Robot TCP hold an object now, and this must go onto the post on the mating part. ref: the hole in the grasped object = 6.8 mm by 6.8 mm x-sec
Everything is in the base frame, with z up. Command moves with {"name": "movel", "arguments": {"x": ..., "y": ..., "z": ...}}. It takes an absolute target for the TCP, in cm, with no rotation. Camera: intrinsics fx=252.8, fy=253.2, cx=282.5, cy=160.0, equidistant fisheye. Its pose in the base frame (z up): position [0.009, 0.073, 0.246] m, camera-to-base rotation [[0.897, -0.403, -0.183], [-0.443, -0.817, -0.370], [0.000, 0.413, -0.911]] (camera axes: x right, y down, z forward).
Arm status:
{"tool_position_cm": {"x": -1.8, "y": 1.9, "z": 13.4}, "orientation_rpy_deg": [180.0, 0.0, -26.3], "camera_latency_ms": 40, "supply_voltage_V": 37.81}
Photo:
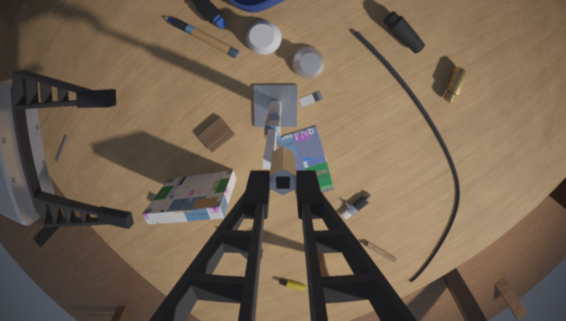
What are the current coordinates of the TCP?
{"x": -1.8, "y": 1.9, "z": 13.4}

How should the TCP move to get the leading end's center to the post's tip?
{"name": "movel", "arguments": {"x": -2.8, "y": 1.9, "z": 13.4}}
